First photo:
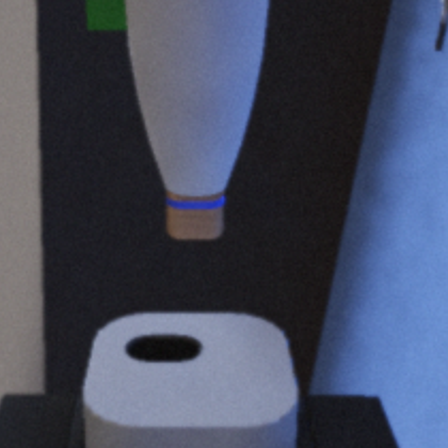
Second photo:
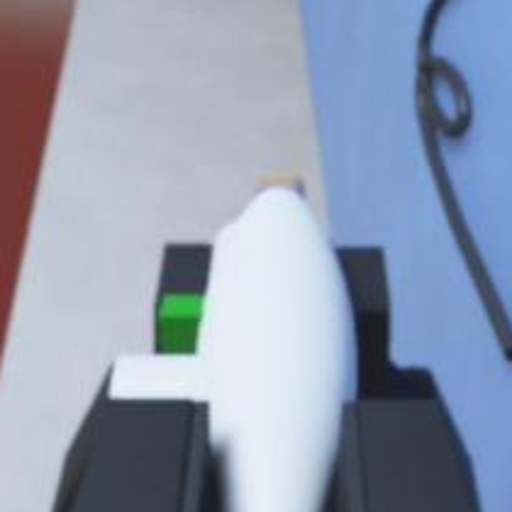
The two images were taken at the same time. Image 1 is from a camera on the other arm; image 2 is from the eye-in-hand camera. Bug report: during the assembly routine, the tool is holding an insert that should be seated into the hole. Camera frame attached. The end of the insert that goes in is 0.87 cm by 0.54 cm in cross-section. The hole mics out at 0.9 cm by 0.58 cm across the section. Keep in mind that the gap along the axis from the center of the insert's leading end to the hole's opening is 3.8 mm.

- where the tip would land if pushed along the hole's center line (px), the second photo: (279, 175)
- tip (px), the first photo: (195, 232)

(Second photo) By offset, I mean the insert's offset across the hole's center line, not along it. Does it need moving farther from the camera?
Yes.
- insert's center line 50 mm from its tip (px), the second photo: (276, 397)
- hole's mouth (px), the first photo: (164, 347)
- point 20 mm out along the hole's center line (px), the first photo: (163, 196)
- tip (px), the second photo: (279, 186)

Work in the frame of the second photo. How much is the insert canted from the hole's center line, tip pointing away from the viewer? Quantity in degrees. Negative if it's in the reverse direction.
-2

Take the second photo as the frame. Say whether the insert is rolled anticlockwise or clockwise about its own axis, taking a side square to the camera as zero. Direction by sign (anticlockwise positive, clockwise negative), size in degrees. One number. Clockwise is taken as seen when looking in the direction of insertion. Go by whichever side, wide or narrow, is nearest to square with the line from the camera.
0
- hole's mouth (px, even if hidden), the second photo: (255, 306)
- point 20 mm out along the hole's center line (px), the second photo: (251, 379)
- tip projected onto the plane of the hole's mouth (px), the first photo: (195, 254)
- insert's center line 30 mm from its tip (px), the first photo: (196, 44)

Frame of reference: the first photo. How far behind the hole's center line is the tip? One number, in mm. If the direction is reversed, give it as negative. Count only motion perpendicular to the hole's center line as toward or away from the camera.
28
